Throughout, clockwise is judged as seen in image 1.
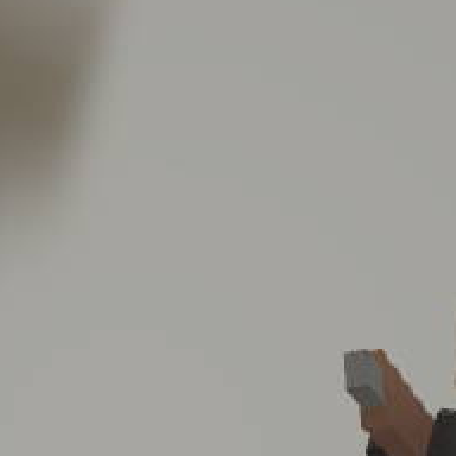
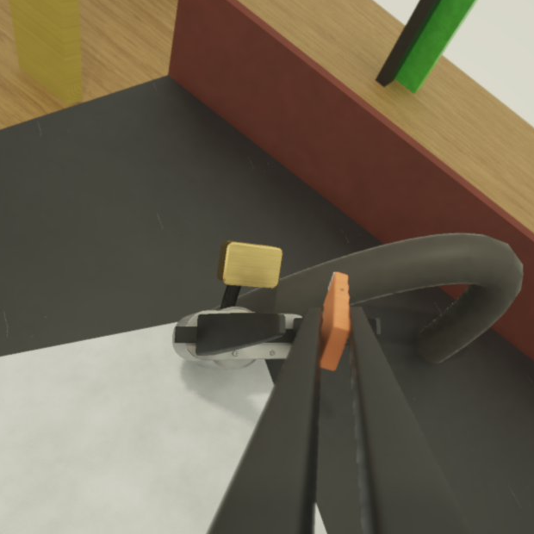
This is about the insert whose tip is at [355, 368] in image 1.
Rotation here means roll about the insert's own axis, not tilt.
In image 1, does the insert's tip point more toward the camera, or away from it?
Toward

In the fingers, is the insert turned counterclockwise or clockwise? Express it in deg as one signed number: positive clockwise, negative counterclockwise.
-19
